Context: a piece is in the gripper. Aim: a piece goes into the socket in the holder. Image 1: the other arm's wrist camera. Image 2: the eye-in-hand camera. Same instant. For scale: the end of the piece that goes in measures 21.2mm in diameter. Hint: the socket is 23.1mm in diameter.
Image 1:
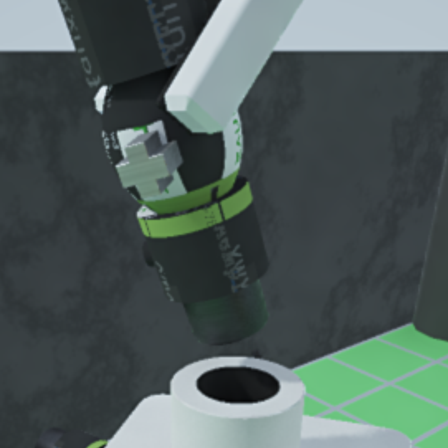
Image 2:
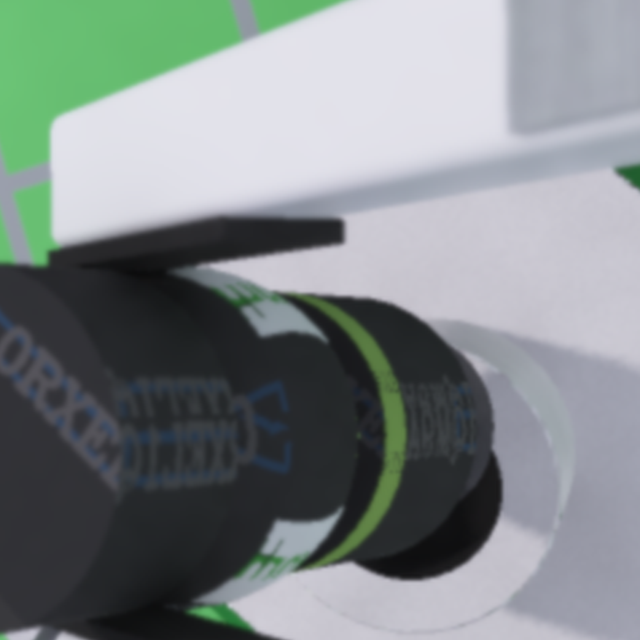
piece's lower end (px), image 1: (231, 327)
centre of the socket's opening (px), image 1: (238, 384)
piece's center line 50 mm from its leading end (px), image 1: (174, 138)
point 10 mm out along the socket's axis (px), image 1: (239, 350)
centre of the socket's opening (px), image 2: (404, 487)
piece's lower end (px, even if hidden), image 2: (408, 424)
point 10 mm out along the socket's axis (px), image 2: (392, 501)
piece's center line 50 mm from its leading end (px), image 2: (179, 436)
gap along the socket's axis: 1.26 cm
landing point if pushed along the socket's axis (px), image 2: (422, 410)
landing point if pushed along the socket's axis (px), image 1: (230, 368)
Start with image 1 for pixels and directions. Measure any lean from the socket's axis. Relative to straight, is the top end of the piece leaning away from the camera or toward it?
It leans 2.8 degrees toward the camera.
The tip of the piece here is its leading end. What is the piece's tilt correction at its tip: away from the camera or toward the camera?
The tip needs 2.8° toward the camera.
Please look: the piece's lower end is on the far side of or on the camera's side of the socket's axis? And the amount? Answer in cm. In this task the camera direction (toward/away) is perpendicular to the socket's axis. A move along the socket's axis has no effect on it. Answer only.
far side, 0.94 cm
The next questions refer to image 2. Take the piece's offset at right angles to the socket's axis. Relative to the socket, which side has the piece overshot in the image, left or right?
Right
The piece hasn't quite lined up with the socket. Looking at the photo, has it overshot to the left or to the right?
It has overshot to the right.
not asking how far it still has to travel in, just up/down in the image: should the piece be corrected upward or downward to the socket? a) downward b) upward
a
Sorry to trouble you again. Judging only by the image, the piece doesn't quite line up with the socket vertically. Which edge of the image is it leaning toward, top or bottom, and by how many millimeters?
Top, 9.5 mm
